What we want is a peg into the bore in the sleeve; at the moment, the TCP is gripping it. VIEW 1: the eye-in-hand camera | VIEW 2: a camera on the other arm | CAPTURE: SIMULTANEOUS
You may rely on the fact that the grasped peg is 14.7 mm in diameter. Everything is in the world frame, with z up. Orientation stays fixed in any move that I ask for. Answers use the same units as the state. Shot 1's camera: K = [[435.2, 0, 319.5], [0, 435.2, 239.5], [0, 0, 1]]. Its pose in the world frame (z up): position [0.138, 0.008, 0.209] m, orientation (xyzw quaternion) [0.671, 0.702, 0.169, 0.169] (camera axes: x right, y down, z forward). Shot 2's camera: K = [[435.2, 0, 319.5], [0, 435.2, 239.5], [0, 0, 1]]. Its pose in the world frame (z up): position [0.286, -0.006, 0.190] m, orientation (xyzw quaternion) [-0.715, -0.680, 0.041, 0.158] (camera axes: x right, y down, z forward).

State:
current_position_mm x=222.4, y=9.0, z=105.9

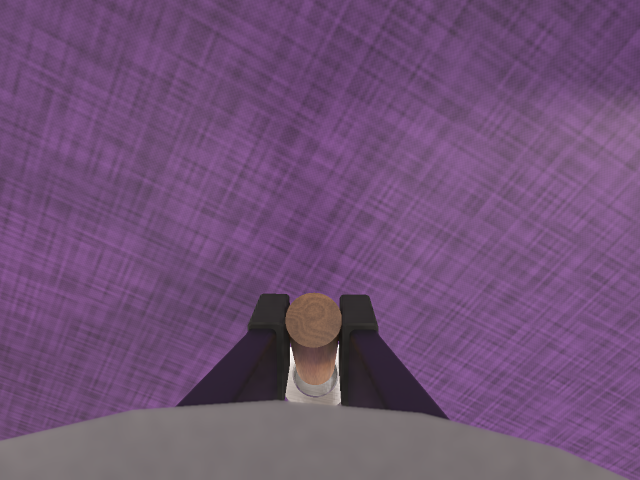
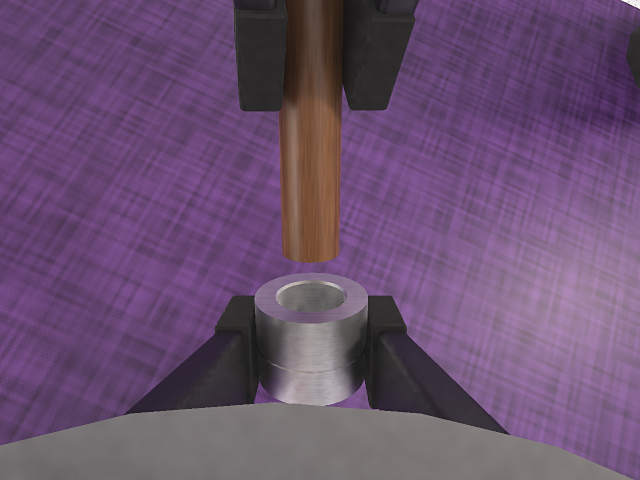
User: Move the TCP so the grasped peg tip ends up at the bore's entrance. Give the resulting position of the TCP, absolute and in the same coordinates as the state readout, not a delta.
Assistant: x=232.5, y=9.4, z=99.6
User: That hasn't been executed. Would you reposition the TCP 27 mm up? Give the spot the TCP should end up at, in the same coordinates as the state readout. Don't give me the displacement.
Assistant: x=222.4, y=9.0, z=132.9
